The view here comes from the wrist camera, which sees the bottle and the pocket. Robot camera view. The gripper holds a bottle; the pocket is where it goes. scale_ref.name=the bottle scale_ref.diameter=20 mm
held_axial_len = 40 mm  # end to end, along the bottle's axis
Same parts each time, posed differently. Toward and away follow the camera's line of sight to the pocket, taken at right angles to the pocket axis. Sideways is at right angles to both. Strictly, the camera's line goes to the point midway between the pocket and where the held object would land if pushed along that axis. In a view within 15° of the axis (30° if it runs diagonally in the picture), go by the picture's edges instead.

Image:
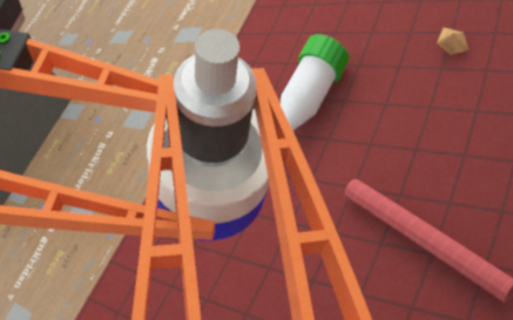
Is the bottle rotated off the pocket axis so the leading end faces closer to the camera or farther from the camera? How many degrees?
farther, 2°
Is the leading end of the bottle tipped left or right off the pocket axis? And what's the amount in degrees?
right, 1°

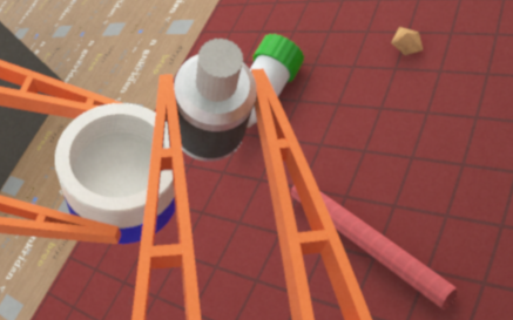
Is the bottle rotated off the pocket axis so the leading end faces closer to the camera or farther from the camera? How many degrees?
farther, 9°

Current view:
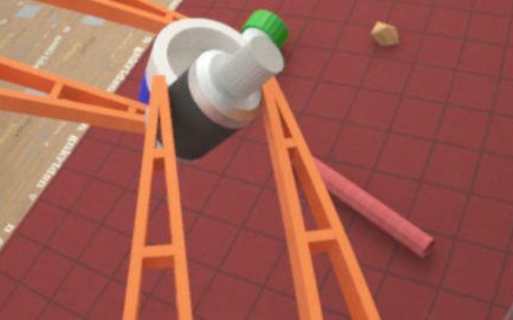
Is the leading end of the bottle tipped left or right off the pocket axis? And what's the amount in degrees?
left, 18°

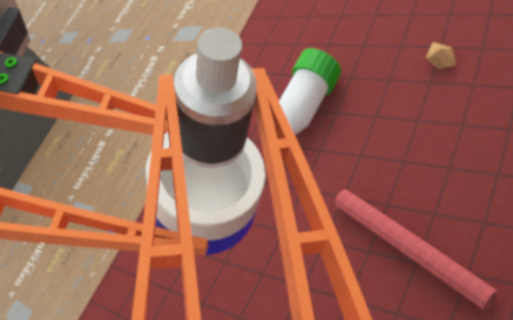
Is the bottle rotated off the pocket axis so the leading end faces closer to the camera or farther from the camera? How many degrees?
0°
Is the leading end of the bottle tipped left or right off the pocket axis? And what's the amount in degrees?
0°

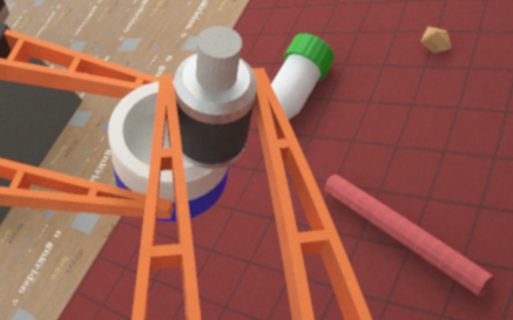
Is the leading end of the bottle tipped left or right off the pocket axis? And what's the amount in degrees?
left, 1°

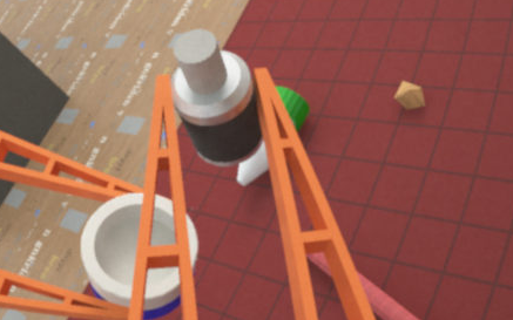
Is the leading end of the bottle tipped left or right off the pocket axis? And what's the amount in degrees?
right, 16°
